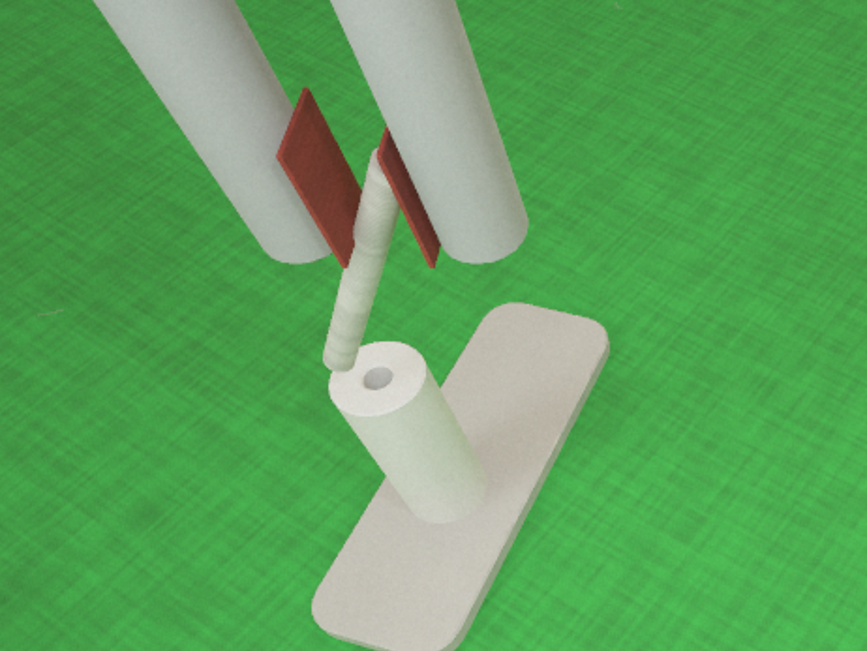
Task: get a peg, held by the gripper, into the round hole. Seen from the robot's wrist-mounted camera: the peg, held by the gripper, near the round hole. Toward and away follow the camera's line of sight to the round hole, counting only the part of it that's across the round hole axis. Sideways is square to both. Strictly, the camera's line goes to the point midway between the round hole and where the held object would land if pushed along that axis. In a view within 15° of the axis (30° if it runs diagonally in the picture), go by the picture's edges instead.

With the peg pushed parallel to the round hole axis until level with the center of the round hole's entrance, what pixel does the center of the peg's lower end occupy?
[357, 388]

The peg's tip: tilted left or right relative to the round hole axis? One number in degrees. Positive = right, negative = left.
-22

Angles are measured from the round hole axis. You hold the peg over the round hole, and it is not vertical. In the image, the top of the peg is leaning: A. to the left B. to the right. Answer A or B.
B

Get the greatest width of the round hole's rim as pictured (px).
31 px

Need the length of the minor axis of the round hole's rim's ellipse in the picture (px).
22 px

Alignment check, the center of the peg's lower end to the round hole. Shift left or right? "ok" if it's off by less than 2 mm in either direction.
Right

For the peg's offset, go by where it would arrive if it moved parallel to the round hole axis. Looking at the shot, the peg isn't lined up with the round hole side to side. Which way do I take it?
Right

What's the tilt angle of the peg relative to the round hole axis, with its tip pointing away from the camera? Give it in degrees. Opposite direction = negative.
23

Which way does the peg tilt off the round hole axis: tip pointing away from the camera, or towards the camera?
Away

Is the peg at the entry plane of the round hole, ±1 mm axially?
No

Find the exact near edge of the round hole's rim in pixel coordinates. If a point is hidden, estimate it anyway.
[383, 385]

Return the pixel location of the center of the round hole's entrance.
[376, 376]

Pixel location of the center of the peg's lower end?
[338, 359]

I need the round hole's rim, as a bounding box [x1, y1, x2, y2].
[361, 365, 391, 388]

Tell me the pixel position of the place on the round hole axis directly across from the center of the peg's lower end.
[358, 347]

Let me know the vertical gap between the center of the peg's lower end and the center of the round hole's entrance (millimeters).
8.5 mm

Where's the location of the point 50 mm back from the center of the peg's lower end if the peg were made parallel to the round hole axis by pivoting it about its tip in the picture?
[183, 125]
